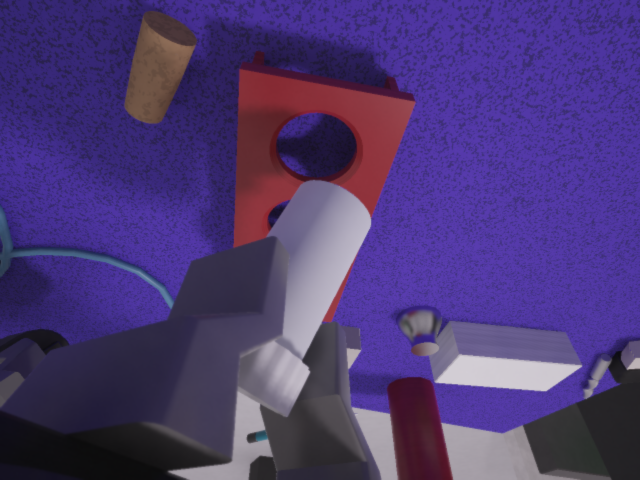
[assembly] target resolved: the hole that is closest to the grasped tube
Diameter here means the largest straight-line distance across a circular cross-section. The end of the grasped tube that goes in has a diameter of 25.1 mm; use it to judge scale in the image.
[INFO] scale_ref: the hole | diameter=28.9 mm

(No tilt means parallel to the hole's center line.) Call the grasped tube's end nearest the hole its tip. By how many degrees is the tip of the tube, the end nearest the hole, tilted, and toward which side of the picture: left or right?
27° to the right
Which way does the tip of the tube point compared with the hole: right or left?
Right
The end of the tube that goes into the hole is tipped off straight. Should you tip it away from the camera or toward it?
away
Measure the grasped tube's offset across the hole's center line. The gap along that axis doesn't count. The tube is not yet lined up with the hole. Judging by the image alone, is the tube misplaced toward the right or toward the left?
Toward the right
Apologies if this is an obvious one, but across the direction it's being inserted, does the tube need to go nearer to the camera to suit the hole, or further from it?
nearer
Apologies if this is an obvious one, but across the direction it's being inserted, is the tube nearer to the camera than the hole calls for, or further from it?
further
